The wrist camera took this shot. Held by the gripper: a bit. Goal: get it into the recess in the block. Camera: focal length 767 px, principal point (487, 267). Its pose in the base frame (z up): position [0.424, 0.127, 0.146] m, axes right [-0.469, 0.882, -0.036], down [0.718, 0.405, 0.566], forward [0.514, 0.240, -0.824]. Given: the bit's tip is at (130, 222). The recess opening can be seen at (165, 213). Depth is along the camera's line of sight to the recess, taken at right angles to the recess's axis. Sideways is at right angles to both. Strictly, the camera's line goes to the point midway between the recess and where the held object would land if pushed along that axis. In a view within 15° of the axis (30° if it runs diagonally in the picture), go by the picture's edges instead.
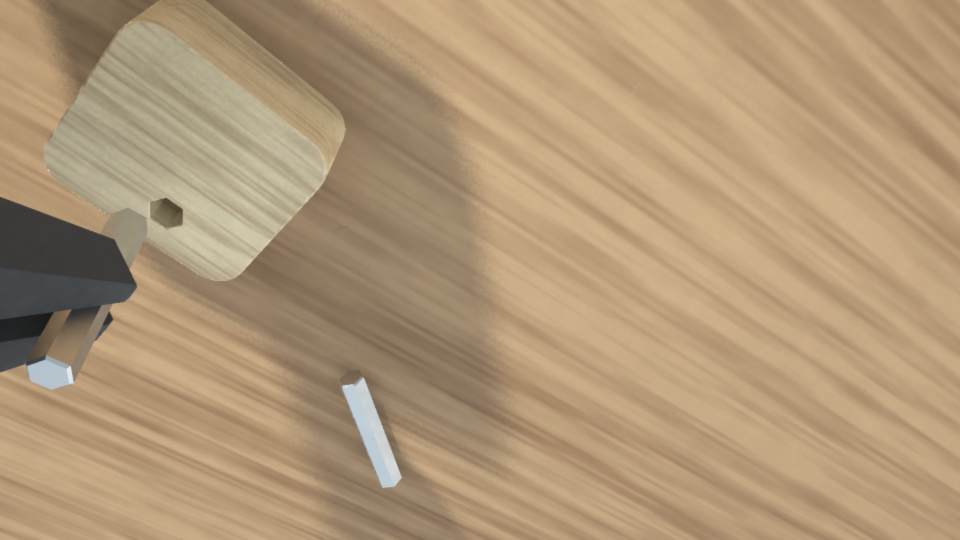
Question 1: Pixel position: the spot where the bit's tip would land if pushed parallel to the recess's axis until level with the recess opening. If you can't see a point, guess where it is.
(153, 193)
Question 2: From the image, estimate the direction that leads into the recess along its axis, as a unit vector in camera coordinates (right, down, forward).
[0.04, -0.57, 0.82]
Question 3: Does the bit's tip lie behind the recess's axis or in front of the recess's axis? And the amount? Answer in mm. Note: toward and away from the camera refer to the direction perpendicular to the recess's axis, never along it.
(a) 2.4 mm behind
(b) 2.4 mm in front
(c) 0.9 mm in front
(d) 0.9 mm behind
b
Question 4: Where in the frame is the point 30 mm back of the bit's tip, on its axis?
(71, 332)
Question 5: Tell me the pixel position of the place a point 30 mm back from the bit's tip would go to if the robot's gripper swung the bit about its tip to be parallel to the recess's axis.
(45, 326)
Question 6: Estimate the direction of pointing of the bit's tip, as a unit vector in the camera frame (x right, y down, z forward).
[-0.08, -0.60, 0.80]
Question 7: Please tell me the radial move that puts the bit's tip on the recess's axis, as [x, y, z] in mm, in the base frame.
[3.4, 3.2, 0.0]
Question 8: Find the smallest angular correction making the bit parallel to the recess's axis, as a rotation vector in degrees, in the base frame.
[7, 1, 0]
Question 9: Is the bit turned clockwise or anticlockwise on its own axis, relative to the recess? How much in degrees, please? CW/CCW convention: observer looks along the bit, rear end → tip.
Anticlockwise, 2°
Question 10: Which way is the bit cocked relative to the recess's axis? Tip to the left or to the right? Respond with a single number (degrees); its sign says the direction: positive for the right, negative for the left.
-6
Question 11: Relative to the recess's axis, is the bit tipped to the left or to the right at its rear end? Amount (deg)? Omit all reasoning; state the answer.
Right, 6°
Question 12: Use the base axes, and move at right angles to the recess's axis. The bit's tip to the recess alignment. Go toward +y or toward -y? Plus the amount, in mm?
+y, 3.2 mm
